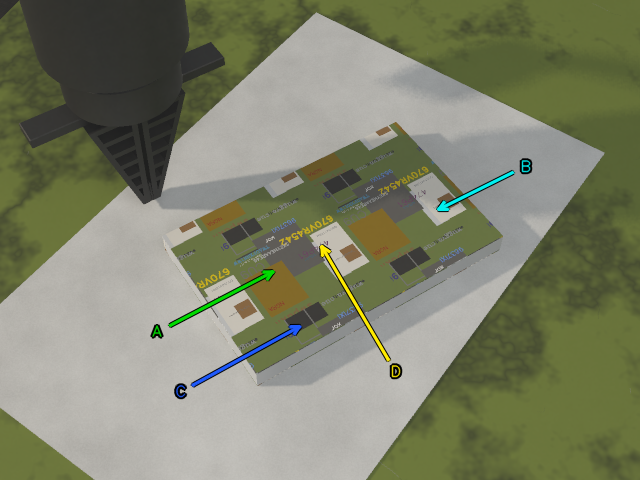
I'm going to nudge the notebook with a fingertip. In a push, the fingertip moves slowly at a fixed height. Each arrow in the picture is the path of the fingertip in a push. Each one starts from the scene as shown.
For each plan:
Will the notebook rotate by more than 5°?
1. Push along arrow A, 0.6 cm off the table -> No.
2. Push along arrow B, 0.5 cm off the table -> No.
